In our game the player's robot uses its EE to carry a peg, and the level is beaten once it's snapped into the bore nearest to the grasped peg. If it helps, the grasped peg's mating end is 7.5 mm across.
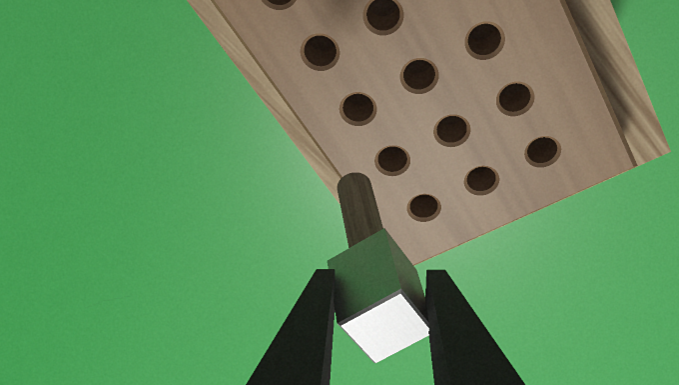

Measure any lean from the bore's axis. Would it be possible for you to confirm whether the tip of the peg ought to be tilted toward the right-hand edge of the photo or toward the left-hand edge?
It ought to be tilted toward the right-hand edge.
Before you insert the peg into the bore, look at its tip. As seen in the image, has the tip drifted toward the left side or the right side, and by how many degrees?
The left side, 8.9 degrees
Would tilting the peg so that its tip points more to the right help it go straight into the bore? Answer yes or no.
yes
